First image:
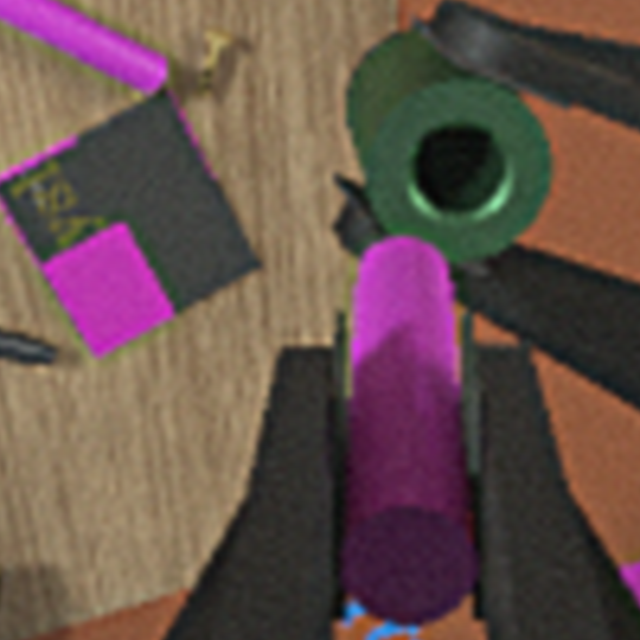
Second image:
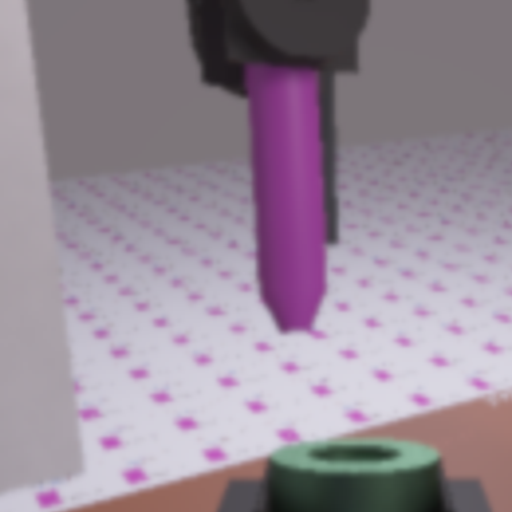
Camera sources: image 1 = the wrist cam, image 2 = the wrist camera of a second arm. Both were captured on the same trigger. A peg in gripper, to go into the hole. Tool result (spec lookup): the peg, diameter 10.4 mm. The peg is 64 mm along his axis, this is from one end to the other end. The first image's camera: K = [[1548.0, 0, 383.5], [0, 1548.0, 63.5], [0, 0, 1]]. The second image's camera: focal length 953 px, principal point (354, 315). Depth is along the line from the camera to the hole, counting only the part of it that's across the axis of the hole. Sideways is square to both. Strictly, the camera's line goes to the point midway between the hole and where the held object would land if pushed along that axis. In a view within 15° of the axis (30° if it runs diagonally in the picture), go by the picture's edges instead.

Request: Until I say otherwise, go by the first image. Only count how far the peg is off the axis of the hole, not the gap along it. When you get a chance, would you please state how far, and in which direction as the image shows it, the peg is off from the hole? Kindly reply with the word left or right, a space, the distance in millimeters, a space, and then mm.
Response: left 10.6 mm
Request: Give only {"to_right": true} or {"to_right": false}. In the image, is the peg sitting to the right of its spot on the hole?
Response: {"to_right": false}
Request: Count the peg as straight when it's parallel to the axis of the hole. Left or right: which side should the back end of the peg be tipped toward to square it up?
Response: Right
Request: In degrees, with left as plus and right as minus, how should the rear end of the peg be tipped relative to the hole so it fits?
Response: -6°
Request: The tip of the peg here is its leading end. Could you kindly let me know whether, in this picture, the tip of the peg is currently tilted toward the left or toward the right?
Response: The tip is tilted toward the right.
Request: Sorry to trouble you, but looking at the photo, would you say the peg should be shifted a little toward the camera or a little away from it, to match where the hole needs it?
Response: toward
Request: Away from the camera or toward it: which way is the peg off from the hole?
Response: away
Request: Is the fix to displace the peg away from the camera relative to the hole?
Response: No
